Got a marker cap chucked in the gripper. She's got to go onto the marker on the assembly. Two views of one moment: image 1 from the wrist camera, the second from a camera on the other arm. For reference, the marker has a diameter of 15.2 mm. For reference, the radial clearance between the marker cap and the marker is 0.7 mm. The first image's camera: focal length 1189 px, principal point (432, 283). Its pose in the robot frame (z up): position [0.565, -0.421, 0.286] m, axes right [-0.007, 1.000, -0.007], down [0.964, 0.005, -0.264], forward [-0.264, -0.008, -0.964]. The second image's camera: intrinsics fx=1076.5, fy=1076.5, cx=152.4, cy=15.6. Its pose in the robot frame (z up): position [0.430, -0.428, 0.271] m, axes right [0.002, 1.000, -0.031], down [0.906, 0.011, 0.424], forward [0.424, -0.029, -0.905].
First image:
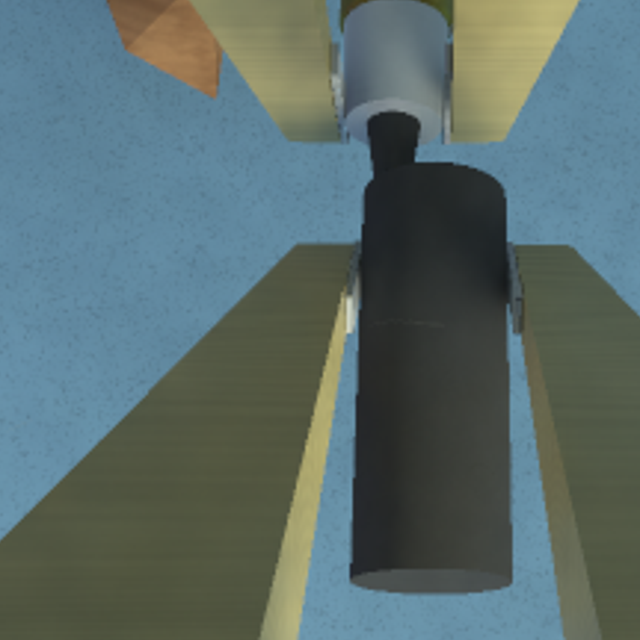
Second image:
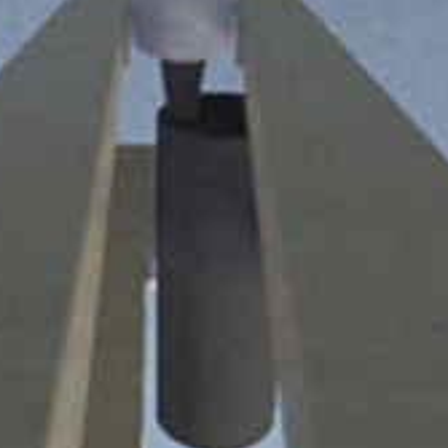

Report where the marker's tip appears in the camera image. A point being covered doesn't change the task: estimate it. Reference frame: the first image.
(392, 193)
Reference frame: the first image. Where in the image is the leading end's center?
(434, 195)
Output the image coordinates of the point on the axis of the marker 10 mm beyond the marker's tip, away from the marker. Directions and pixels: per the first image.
(390, 259)
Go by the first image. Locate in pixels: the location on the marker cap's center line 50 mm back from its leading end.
(431, 565)
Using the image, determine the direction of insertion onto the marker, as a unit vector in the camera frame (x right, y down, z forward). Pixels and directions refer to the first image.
[0.01, -0.92, 0.39]
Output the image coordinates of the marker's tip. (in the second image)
(182, 113)
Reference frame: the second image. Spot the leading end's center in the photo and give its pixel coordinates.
(221, 114)
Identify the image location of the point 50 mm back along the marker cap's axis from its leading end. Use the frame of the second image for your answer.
(215, 401)
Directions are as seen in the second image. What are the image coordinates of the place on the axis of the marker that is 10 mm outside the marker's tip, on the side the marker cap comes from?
(181, 175)
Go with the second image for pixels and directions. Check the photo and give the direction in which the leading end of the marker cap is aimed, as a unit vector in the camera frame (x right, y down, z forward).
[0.00, -0.96, -0.30]
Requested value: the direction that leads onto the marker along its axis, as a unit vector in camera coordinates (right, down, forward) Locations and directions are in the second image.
[0.00, -0.96, -0.30]
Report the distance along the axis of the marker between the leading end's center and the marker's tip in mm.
0.1 mm
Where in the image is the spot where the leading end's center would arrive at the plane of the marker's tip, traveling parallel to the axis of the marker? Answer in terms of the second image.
(221, 113)
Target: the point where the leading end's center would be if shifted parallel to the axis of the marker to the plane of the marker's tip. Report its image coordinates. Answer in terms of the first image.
(434, 194)
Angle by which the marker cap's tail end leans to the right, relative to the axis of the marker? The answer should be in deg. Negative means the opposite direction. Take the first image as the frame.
0
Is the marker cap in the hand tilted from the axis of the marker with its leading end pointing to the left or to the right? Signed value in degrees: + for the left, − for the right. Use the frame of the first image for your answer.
0
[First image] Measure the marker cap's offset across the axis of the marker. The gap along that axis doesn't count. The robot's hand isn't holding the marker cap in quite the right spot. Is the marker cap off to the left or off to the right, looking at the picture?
It's off to the right.
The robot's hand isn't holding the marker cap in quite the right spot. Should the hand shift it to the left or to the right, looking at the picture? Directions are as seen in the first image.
It should shift it to the left.
